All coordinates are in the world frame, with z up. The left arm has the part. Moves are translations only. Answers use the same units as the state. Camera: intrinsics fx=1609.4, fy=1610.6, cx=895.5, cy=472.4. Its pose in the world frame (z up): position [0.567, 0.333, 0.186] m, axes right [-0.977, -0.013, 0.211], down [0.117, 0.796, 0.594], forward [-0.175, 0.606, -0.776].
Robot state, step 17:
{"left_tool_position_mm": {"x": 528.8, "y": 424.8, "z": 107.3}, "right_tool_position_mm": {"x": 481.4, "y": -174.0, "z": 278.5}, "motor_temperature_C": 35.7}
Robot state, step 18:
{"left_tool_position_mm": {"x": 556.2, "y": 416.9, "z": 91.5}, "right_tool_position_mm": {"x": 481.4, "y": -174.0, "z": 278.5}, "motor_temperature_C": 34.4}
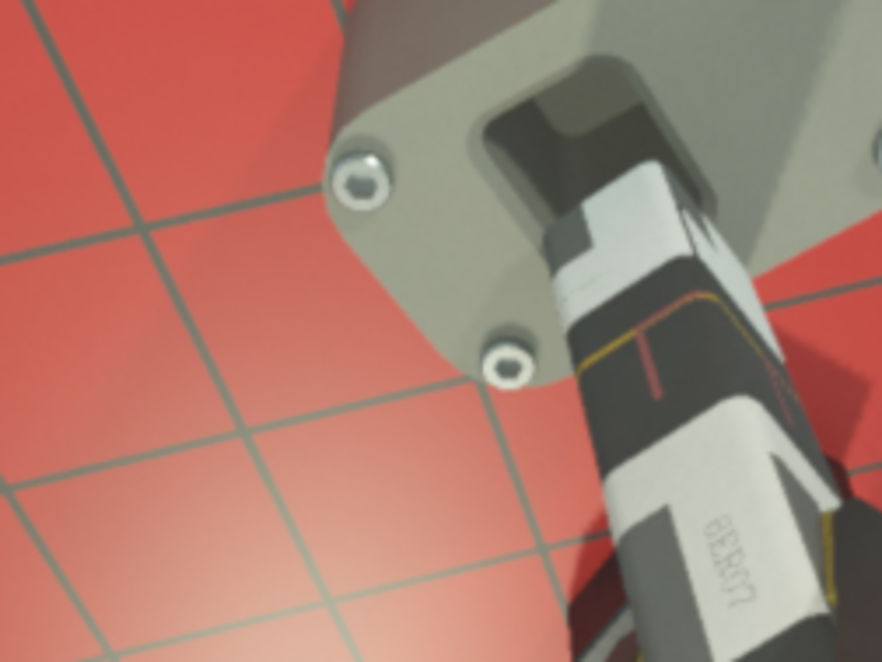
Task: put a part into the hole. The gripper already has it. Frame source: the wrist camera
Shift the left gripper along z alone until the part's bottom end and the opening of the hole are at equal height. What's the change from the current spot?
{"x": 0.0, "y": 0.0, "z": -1.9}
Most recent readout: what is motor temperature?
34.4 C
